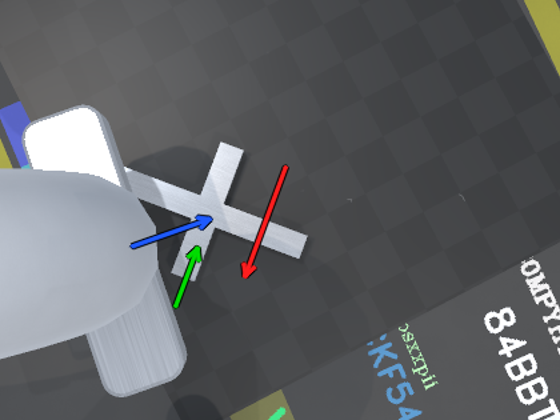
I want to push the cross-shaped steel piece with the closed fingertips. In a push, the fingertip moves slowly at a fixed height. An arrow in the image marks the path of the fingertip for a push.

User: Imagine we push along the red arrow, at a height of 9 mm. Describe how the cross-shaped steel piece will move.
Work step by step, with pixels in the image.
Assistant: The push goes from (285, 167) to (245, 275).
In the image, it goes mostly down.
The center of mass is at (207, 211).
The push's line passes right of the center of mass.
Pushing down, right of the center of mass, turns it clockwise.
Answer: It slides, and turns clockwise by about 40° (seen from above).
